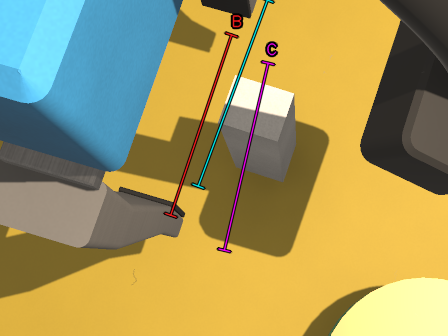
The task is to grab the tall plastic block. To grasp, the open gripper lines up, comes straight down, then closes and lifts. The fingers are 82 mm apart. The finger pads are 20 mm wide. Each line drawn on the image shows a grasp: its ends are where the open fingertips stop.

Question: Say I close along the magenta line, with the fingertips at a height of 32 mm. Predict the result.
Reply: It's held firmly, and lifts cleanly.
